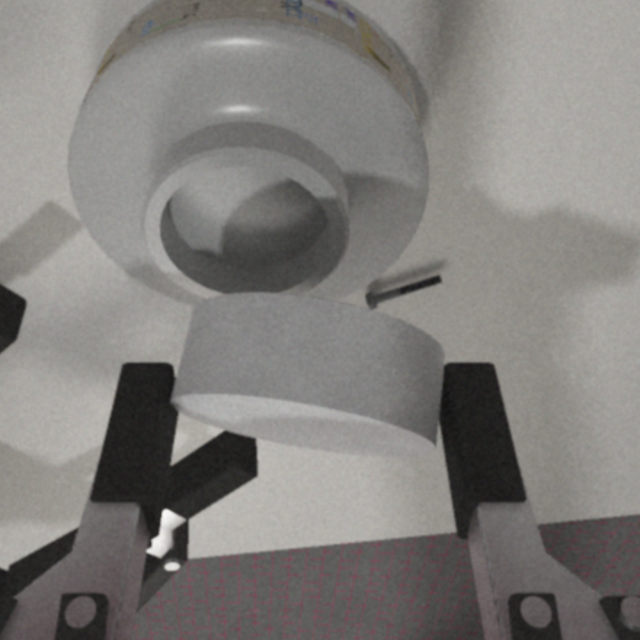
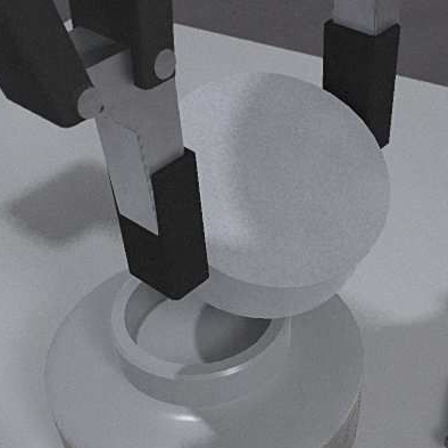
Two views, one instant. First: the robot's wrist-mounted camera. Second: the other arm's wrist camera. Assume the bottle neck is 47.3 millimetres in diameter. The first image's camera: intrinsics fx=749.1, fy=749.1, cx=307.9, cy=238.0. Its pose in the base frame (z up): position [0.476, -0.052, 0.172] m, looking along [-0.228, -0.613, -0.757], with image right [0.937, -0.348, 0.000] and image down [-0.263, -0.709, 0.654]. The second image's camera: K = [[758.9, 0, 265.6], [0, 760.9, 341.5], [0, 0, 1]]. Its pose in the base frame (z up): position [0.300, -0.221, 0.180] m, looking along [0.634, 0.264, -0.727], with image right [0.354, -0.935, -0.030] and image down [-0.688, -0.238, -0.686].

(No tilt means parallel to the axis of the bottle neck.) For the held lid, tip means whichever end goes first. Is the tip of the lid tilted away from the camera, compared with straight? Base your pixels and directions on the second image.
Yes

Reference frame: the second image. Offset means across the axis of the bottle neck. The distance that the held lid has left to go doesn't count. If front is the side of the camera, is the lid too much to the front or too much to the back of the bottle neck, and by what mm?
Too much to the back, 5.6 mm.

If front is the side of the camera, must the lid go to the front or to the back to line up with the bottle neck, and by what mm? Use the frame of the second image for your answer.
To the front, 5.6 mm.

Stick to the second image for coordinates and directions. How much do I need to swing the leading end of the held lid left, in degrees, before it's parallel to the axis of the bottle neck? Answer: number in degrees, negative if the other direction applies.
-10.1

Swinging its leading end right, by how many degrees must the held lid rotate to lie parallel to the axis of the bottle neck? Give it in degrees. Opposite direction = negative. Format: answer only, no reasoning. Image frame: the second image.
10.1

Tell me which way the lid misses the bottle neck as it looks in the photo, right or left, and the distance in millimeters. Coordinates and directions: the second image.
Right, 16.9 millimeters

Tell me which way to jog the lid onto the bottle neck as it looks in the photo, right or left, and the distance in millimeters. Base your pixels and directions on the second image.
Left, 16.9 millimeters
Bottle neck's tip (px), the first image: (245, 236)
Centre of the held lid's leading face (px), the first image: (317, 338)
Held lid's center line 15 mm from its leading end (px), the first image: (305, 409)
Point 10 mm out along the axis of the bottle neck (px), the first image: (242, 266)
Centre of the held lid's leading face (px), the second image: (258, 215)
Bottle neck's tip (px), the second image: (199, 308)
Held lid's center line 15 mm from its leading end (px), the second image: (270, 183)
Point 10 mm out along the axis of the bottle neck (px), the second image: (195, 279)
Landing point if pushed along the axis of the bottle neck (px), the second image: (262, 288)
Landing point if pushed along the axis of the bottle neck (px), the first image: (316, 261)

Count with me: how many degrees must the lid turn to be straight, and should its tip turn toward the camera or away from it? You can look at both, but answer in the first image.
26.3 degrees, away from the camera.
